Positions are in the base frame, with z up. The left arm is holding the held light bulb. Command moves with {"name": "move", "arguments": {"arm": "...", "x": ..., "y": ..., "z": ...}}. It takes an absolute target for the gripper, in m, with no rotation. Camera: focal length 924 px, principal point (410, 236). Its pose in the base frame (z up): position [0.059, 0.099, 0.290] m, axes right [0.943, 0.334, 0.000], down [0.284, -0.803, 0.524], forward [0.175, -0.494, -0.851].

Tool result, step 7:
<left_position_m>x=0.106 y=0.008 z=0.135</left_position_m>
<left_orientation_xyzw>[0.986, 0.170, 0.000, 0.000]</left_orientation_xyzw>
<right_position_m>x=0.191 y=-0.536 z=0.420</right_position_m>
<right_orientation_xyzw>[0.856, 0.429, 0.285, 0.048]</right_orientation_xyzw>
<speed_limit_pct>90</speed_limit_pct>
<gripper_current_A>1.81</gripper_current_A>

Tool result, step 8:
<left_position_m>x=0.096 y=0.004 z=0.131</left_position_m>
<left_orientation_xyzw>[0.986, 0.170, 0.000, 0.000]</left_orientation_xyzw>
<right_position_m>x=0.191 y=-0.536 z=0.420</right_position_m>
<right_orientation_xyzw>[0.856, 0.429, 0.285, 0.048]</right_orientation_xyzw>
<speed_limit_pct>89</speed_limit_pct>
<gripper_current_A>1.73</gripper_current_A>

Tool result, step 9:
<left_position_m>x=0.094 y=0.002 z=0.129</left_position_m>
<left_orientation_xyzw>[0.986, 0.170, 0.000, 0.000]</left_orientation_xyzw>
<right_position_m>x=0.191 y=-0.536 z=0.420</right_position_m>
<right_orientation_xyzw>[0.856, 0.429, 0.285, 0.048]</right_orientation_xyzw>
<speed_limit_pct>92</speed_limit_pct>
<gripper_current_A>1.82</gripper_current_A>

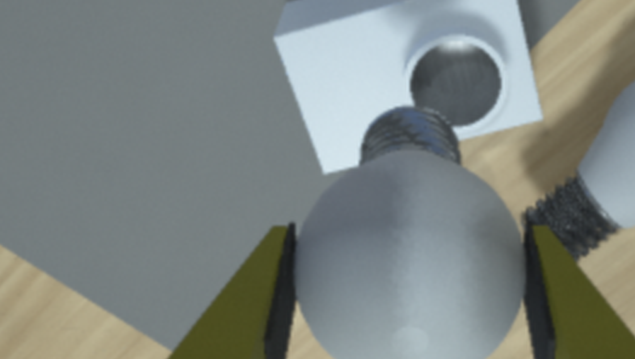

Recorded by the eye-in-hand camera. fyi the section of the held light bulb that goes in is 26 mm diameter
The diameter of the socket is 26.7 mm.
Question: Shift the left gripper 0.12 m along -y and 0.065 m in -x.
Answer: {"name": "move", "arguments": {"arm": "left", "x": 0.029, "y": -0.118, "z": 0.129}}

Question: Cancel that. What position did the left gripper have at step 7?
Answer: x=0.106 y=0.008 z=0.135

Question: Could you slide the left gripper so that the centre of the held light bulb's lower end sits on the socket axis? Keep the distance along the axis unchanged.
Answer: {"name": "move", "arguments": {"arm": "left", "x": 0.106, "y": 0.008, "z": 0.129}}
